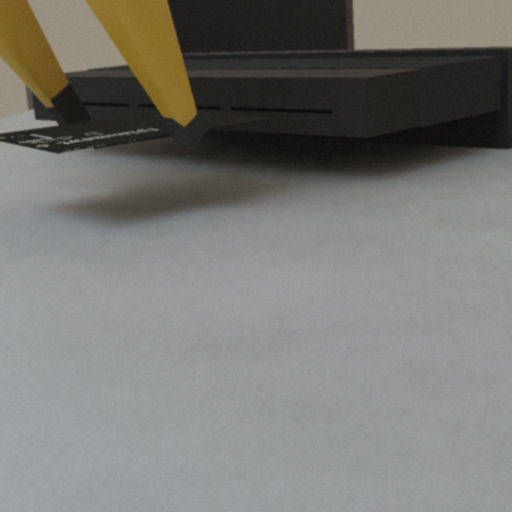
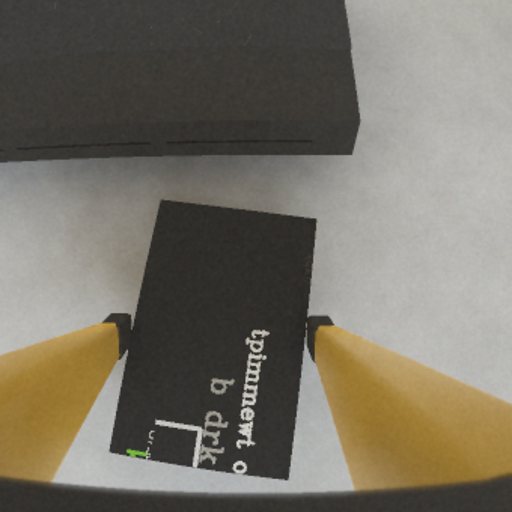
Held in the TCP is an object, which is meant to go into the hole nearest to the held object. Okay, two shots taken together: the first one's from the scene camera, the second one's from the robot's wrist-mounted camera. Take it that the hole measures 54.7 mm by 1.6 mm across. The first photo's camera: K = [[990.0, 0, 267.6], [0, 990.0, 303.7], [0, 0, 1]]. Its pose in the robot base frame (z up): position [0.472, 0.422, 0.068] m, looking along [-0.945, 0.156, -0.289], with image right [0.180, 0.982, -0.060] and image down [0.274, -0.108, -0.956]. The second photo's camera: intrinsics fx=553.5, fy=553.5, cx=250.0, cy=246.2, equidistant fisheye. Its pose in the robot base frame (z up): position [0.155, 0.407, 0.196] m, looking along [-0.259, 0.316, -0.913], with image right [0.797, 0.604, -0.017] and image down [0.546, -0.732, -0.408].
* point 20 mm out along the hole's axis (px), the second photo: (238, 188)
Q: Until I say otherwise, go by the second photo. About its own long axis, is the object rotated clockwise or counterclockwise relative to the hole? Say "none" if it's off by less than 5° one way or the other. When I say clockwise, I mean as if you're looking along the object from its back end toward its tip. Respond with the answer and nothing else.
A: none
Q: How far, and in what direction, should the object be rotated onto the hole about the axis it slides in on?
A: 2 degrees counterclockwise
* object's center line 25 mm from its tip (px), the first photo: (173, 121)
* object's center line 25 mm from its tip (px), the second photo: (227, 277)
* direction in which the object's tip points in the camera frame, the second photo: [0.13, -0.91, 0.40]
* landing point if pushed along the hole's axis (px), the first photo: (279, 105)
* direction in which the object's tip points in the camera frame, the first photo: [0.77, -0.23, 0.60]
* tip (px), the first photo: (227, 113)
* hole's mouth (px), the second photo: (239, 141)
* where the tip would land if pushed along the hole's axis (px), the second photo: (239, 138)
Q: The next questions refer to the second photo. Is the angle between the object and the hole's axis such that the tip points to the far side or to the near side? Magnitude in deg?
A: 0°
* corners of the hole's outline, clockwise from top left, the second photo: (167, 141), (311, 140), (310, 142), (168, 143)
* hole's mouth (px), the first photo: (279, 110)
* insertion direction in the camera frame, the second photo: [0.00, -0.91, 0.41]
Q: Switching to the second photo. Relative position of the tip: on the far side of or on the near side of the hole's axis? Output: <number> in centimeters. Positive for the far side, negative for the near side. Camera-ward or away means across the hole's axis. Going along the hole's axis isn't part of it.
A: -0.20
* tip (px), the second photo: (238, 209)
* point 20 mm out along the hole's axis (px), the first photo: (244, 116)
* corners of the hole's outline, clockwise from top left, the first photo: (232, 106), (330, 109), (331, 114), (232, 110)
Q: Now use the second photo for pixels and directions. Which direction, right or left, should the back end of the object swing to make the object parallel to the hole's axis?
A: right
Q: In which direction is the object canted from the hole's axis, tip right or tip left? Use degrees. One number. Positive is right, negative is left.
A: 7
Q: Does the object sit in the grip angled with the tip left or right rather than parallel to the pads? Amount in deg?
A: 7° right
